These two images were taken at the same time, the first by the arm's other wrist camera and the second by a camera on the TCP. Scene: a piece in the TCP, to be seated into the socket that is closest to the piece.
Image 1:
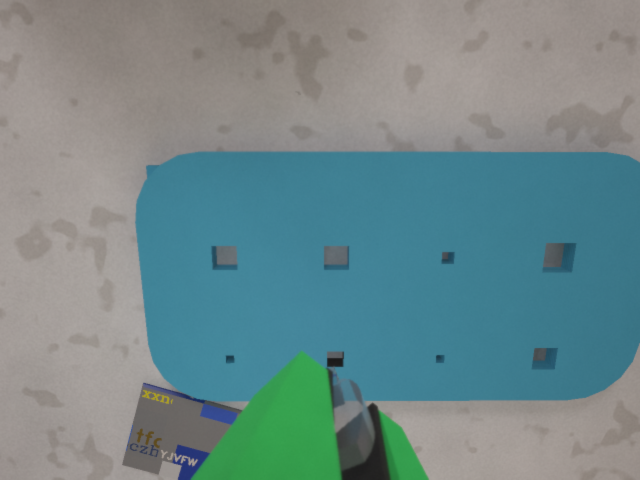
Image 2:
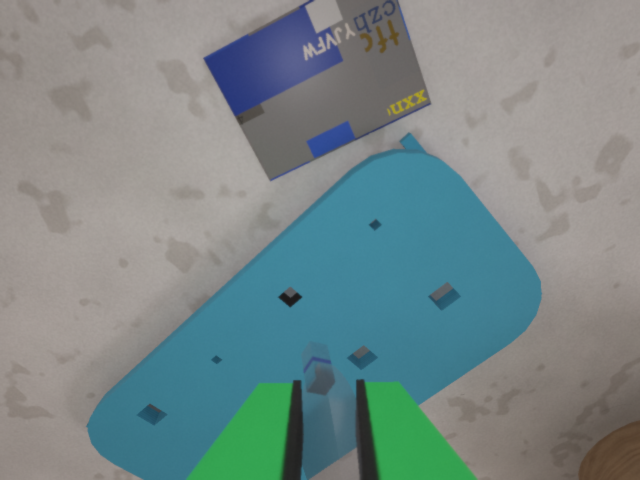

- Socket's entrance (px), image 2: [290, 297]
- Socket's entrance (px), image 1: [335, 359]
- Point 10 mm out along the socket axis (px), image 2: [289, 320]

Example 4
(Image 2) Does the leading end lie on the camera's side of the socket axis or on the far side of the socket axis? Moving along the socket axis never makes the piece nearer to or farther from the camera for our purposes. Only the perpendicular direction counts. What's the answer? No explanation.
Far side

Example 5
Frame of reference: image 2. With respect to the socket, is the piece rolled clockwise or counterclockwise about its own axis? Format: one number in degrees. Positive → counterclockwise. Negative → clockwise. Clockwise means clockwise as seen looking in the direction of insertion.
21

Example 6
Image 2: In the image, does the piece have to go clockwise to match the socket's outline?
Yes.

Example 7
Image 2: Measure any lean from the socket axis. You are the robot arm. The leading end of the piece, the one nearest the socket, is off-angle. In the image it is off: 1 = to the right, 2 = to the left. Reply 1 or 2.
2

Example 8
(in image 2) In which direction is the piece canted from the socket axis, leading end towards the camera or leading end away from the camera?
Towards

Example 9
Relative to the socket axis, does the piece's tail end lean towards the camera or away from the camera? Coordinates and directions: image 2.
Away

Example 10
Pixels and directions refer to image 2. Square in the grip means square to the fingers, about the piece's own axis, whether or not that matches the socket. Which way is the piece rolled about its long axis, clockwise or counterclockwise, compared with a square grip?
Clockwise
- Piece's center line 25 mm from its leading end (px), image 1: [337, 441]
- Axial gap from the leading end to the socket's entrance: 17.4 mm
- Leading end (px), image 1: [328, 378]
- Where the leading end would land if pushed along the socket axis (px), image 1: [326, 341]
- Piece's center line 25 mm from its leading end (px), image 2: [335, 465]
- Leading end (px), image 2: [314, 349]

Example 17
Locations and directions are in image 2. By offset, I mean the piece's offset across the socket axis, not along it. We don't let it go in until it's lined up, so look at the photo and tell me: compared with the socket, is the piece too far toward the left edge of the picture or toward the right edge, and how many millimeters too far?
Toward the right edge, 5.4 mm

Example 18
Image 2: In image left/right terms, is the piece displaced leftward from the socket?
No
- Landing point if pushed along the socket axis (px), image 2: [311, 303]
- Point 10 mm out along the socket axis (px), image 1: [337, 380]
